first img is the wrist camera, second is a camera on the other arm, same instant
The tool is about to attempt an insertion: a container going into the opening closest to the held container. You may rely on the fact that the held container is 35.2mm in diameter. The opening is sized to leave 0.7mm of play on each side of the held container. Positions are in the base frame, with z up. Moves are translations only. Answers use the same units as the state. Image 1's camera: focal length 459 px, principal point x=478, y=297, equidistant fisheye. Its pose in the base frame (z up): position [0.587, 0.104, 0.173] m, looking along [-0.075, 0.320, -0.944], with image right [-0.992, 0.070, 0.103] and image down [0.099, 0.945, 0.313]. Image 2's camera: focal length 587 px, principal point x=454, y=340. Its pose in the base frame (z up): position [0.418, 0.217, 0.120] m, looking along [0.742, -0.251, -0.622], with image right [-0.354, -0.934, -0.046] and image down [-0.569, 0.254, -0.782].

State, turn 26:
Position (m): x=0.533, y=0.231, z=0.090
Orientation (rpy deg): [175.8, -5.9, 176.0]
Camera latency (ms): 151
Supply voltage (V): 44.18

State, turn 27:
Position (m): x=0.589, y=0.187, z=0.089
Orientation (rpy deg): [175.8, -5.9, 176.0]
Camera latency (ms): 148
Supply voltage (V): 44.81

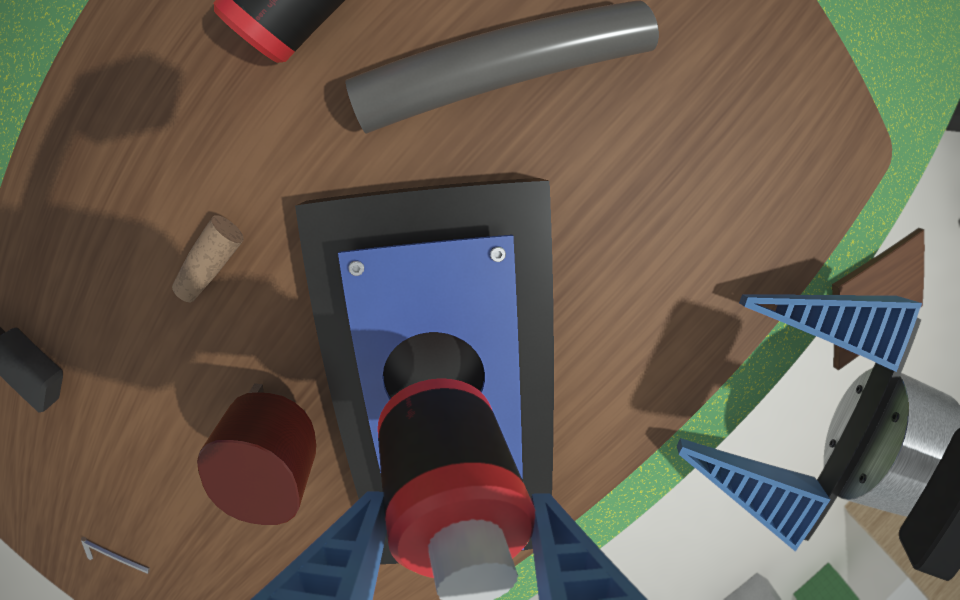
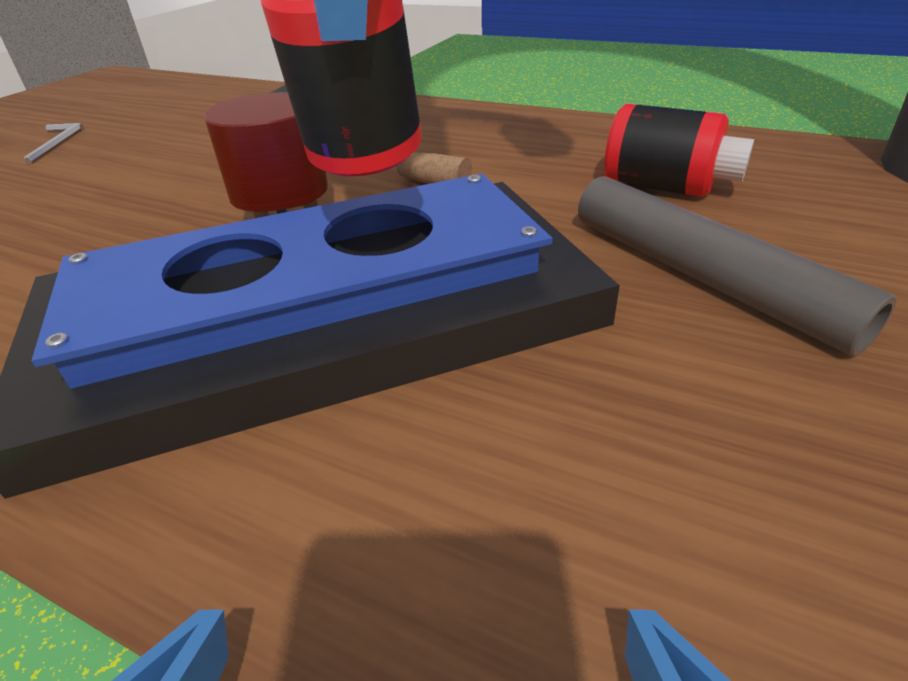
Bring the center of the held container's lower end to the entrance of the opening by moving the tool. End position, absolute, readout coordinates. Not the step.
x=0.589, y=0.186, z=0.062
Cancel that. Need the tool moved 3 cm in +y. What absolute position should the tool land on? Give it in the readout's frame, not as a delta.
x=0.589, y=0.217, z=0.089
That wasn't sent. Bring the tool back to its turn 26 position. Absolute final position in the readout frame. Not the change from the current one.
x=0.533, y=0.231, z=0.090
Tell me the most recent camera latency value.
148 ms
